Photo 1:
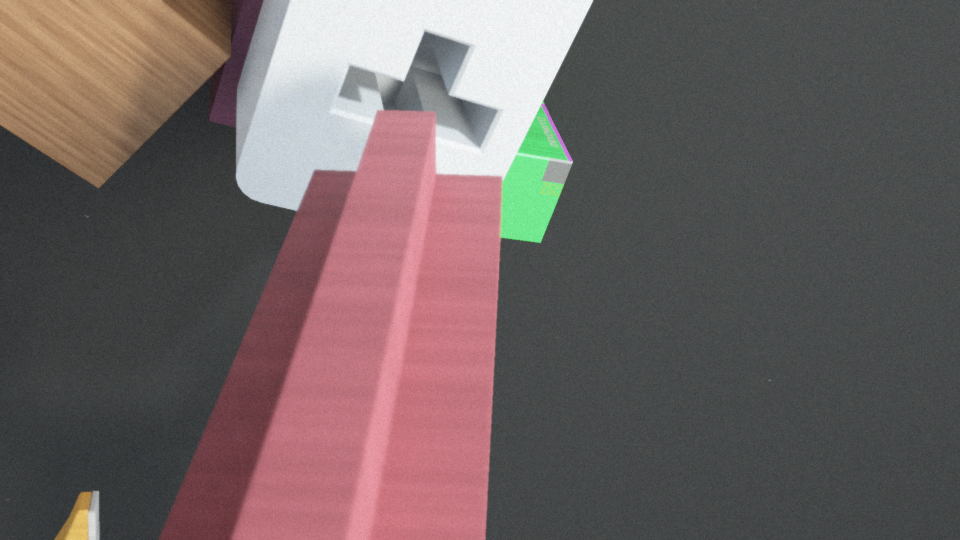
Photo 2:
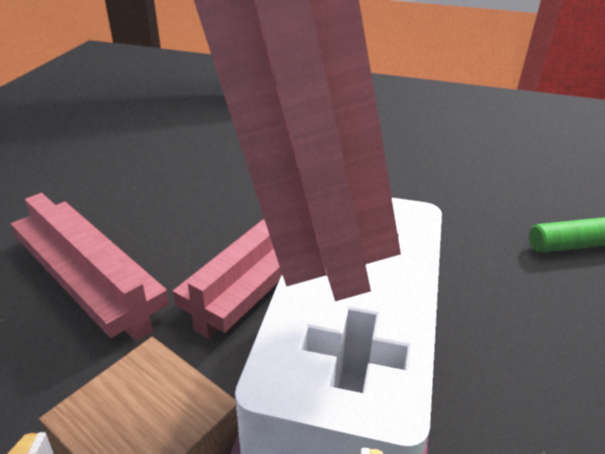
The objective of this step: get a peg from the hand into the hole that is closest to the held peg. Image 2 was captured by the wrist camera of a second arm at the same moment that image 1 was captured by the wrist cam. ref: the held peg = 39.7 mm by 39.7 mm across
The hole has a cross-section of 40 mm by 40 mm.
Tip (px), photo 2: (340, 261)
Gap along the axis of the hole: 41.4 mm
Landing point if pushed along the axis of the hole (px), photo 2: (333, 343)
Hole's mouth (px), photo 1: (418, 111)
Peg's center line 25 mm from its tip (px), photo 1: (395, 259)
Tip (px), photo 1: (408, 197)
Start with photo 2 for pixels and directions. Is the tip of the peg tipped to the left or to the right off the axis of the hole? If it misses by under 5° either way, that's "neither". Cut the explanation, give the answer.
Right
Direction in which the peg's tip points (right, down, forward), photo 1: [0.04, -0.54, 0.84]
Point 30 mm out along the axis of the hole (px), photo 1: (436, 175)
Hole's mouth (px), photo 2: (354, 346)
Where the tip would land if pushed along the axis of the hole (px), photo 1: (386, 103)
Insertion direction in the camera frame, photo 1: [-0.19, -0.62, 0.77]
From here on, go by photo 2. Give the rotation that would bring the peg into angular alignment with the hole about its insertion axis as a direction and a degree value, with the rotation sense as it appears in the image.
clockwise 22 deg
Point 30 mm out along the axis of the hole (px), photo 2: (361, 288)
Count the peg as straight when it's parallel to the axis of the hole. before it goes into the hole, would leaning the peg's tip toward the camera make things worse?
yes
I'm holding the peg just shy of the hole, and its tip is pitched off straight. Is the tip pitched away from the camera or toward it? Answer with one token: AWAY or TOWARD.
TOWARD
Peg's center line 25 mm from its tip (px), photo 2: (325, 198)
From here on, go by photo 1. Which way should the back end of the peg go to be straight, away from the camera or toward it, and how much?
Away from the camera, 9 degrees.
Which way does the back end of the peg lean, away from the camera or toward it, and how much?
Toward the camera, 9 degrees.
